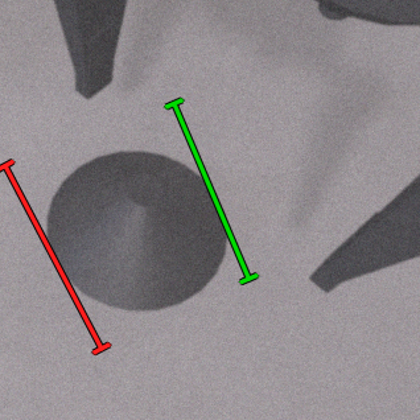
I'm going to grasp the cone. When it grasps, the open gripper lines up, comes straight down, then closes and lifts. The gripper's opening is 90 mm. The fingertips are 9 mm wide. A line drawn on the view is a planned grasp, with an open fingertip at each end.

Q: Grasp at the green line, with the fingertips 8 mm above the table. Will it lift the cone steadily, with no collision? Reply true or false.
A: false
